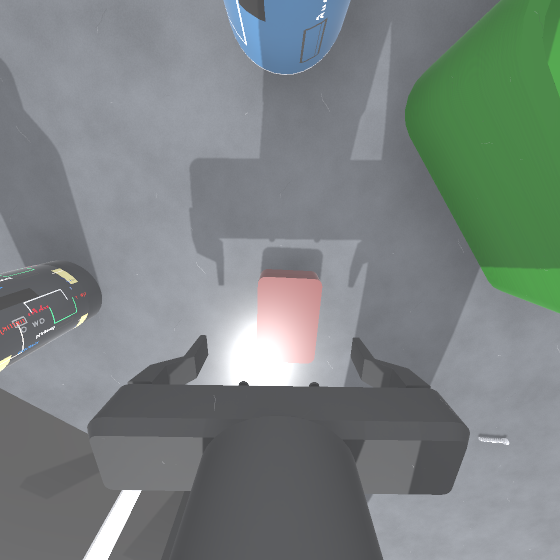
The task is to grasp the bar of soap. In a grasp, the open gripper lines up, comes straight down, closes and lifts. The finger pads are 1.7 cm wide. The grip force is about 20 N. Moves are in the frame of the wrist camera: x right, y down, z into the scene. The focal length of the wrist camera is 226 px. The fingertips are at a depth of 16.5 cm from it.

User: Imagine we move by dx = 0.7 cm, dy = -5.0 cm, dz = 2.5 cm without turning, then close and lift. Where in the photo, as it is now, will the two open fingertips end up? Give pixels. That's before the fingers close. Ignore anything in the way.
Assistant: (225, 276) and (350, 278)

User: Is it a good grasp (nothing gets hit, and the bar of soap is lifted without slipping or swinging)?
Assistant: Yes.

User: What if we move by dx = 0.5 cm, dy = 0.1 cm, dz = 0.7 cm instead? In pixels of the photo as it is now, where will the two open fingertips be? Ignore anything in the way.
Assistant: (217, 343) and (355, 345)
